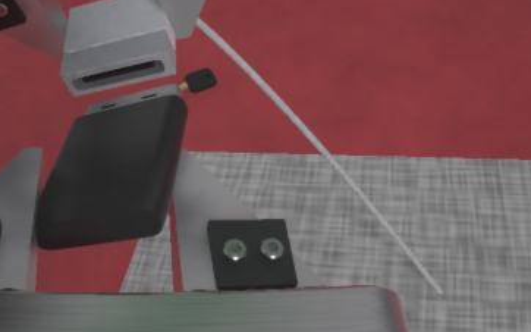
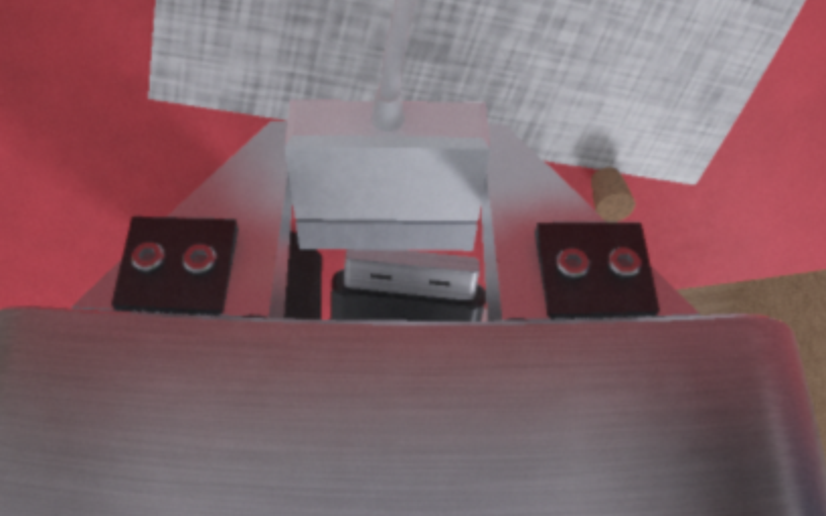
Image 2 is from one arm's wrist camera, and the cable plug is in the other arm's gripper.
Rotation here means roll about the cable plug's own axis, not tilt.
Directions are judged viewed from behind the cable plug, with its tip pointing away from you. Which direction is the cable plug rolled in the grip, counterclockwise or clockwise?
counterclockwise

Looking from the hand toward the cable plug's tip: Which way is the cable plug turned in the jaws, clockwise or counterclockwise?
counterclockwise

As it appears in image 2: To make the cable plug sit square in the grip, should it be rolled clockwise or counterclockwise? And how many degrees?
25 degrees counterclockwise
